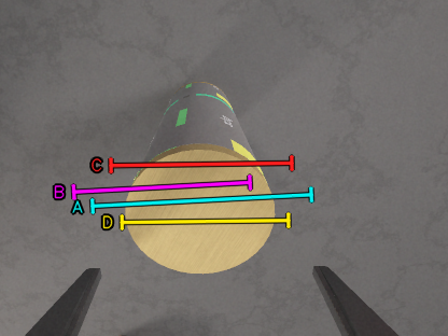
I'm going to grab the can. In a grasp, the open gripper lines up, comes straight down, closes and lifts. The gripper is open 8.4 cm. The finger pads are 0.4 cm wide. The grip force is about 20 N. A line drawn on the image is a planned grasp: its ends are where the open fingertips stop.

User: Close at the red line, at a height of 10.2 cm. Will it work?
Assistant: Yes
